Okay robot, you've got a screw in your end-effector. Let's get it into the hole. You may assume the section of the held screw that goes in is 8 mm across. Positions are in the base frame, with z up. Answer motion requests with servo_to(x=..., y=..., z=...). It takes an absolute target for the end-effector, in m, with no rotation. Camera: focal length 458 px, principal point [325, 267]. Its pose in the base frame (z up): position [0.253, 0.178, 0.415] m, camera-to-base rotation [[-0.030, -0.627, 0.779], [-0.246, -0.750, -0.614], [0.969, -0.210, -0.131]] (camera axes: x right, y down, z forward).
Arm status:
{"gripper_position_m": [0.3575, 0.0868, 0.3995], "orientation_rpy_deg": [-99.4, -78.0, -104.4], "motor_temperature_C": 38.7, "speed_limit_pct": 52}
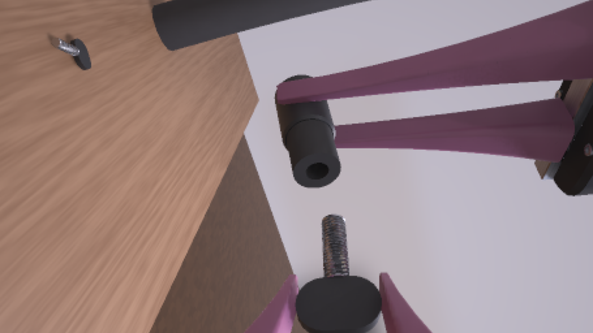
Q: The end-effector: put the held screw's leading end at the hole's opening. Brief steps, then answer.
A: Now at [0.3575, 0.0868, 0.3995]
Move by [0.0241, 0.0067, -0.0033]
x: 0.3575 + 0.0241 = 0.3816
y: 0.0868 + 0.0067 = 0.0935
z: 0.3995 - 0.0033 = 0.3962
Final answer: servo_to(x=0.3816, y=0.0935, z=0.3962)
